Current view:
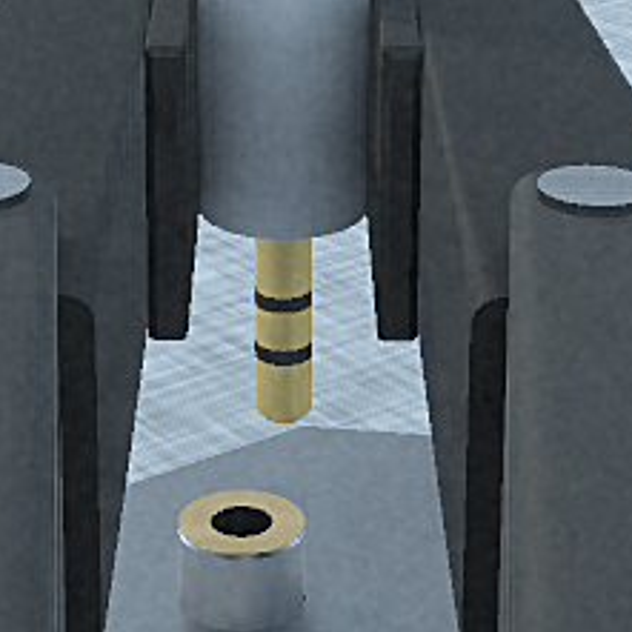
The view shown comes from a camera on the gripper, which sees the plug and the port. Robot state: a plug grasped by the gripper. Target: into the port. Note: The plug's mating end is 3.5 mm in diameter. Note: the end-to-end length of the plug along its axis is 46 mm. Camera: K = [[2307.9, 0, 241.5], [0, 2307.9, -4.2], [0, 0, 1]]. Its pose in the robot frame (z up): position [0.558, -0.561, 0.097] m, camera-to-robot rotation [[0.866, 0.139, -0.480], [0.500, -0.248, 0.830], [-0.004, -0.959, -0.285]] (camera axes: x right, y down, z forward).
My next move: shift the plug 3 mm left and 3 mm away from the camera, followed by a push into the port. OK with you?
Yes. It's already straight, so go ahead.

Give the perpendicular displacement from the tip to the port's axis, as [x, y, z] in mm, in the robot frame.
[-4.0, 1.6, 0.0]

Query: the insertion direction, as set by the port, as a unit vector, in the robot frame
[0.00, 0.00, -1.00]

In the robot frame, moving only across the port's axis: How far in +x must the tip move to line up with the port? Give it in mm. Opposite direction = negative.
-4
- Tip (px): (283, 414)
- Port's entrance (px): (241, 521)
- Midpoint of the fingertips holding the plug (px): (283, 83)
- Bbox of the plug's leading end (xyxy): [264, 405, 303, 423]
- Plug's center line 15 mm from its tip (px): (283, 191)
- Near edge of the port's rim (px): (241, 537)
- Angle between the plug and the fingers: 89°
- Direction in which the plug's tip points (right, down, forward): [0.01, 0.96, 0.29]
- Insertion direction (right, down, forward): [0.00, 0.96, 0.28]
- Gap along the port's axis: 9 mm
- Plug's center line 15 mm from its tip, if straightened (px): (284, 190)
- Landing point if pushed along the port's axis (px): (283, 548)
